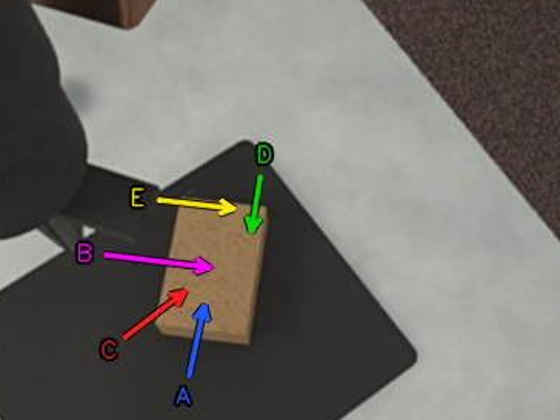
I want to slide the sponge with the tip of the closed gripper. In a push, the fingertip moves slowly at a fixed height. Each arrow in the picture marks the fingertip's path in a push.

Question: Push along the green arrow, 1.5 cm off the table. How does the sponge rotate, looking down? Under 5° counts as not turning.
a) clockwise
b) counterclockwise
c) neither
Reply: a

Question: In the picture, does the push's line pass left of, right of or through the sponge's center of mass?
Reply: Right of it

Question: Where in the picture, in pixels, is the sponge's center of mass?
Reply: [214, 270]

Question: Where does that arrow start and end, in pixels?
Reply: From [260, 176] to [251, 230]
